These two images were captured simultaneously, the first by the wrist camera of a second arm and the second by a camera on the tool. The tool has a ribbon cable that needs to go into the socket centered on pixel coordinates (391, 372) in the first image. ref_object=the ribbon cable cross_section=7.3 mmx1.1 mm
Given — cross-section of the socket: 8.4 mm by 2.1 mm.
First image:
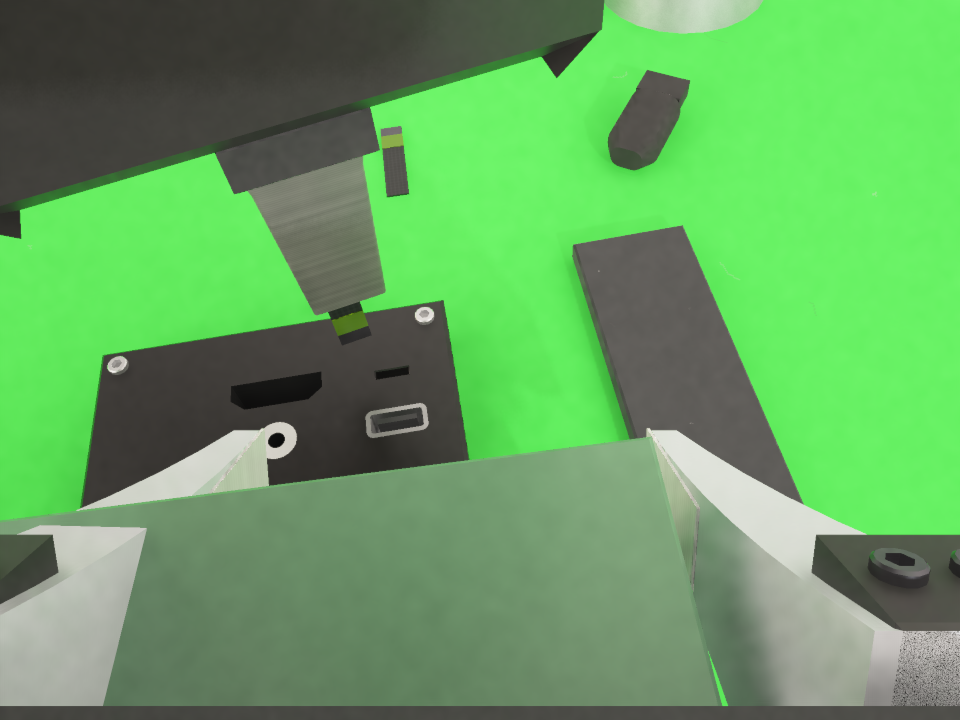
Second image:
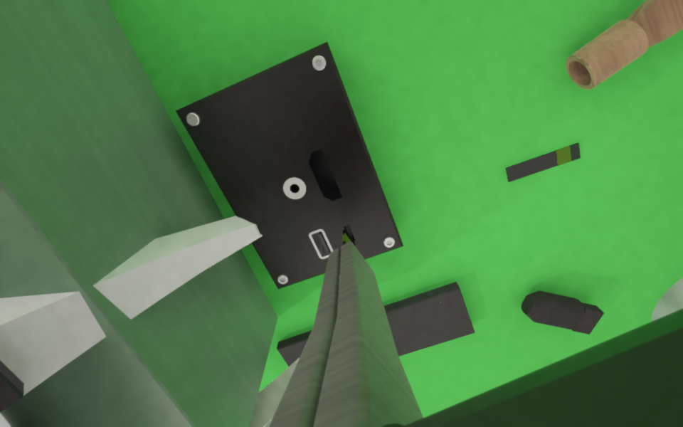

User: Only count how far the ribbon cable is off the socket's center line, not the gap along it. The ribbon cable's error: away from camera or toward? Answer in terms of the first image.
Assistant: Away from the camera.

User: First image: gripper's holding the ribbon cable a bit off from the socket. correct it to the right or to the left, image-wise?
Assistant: to the right

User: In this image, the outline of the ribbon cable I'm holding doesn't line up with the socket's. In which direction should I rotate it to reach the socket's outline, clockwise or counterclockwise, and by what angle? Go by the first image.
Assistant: Clockwise, 12°.

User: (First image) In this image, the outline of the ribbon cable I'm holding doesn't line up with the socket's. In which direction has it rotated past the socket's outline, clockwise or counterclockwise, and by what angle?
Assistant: Counterclockwise, 12°.
